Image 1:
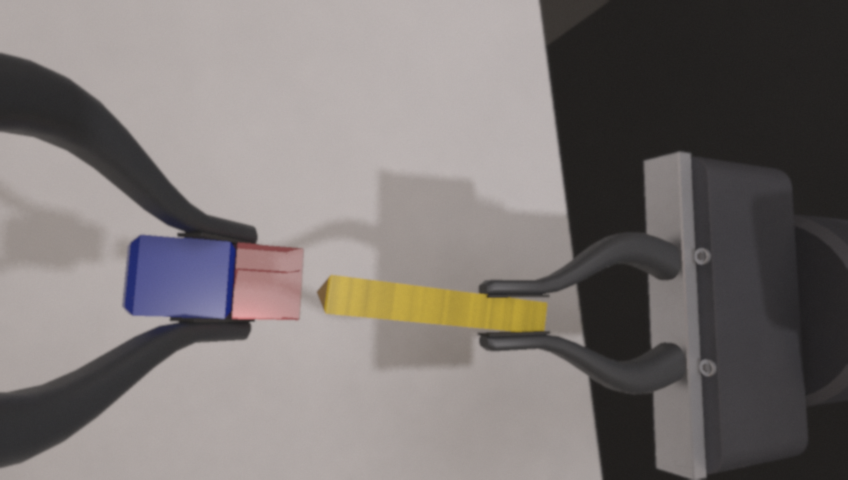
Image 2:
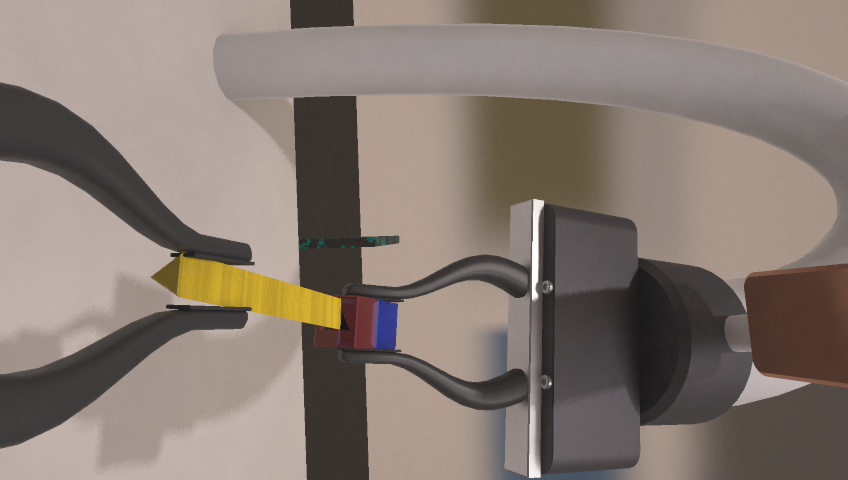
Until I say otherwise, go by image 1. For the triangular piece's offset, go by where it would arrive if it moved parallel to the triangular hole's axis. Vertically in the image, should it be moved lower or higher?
Higher
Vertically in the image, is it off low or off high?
Low
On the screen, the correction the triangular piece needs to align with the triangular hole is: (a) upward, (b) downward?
(a) upward
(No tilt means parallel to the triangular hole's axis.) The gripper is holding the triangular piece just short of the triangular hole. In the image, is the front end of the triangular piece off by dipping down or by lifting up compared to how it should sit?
up
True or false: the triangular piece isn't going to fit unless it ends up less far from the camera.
False
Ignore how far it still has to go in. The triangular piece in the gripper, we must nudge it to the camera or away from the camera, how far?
Away from the camera, 2.3 mm.
